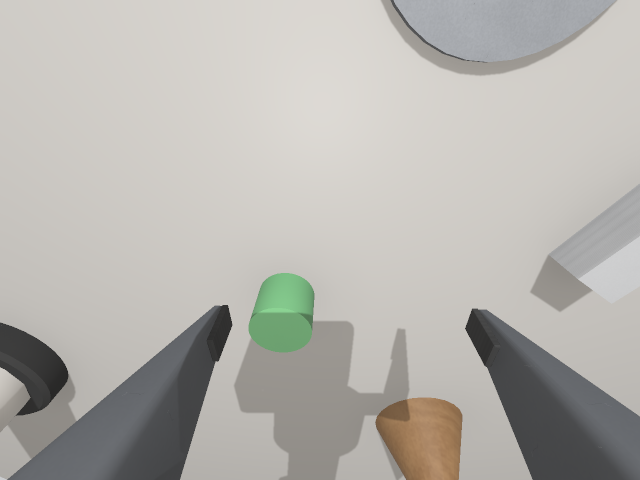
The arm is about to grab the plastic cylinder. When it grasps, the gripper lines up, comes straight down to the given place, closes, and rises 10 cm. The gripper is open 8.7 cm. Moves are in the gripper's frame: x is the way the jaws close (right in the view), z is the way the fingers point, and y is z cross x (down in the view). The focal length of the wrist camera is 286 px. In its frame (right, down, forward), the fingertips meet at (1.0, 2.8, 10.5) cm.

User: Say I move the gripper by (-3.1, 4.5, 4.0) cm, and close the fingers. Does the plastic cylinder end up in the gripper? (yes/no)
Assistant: yes

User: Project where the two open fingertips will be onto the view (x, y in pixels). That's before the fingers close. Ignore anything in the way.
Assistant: (210, 319) and (362, 322)

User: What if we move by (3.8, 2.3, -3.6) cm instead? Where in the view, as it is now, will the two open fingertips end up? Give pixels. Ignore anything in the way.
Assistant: (333, 460) and (632, 469)

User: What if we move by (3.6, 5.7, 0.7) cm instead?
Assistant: (327, 388) and (508, 392)
